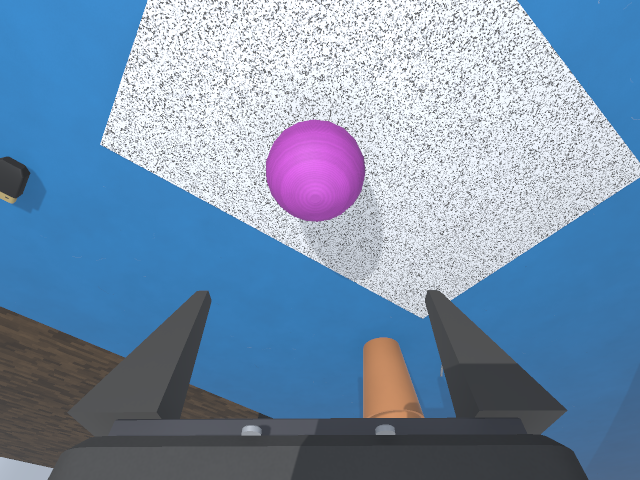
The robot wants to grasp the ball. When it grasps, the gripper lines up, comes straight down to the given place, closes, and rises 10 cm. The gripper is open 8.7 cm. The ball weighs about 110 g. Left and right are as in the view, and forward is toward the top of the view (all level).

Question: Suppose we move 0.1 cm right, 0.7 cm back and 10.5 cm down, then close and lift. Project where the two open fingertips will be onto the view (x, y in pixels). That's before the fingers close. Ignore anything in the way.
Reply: (254, 181) and (384, 181)

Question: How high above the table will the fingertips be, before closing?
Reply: 5.4 cm

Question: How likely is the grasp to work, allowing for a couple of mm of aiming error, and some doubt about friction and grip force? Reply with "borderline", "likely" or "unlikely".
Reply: borderline
